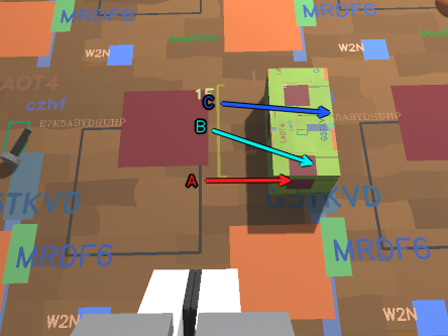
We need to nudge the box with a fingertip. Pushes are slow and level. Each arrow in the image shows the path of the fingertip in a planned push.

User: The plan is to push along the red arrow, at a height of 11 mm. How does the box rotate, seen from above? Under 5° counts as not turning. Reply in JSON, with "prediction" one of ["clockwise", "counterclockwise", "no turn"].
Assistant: {"prediction": "counterclockwise"}

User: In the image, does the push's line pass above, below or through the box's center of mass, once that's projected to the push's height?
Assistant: Below it

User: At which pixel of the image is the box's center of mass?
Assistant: (298, 130)

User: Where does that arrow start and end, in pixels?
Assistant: From (206, 180) to (288, 180)
